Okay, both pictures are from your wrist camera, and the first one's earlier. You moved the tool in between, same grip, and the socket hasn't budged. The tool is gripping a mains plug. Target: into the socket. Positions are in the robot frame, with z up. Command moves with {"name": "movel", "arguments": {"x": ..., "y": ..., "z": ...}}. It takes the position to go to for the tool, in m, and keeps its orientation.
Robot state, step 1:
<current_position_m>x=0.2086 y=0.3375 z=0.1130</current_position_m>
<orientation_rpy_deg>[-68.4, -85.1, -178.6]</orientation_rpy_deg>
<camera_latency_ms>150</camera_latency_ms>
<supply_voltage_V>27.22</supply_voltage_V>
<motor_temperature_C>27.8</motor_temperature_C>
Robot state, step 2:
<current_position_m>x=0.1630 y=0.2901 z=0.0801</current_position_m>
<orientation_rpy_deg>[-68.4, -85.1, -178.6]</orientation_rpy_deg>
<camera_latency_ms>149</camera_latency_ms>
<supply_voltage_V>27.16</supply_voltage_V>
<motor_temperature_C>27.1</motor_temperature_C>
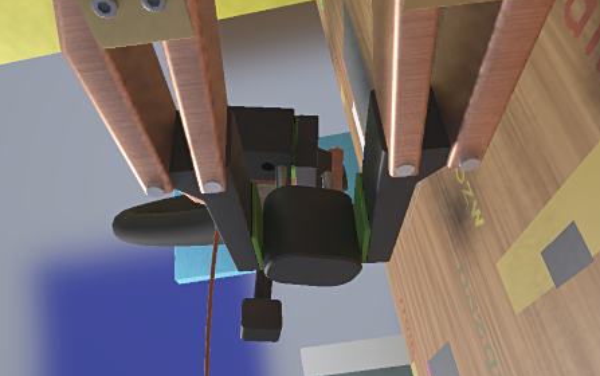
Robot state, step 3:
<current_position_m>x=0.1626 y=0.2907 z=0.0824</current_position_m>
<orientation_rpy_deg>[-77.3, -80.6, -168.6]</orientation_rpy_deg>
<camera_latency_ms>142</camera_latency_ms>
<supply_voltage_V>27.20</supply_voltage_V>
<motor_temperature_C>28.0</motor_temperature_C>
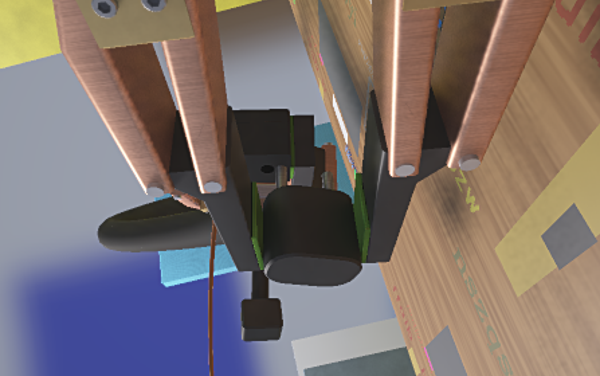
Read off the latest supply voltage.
27.20 V

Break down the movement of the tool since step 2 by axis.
x=-0.0004 y=0.0006 z=0.0023
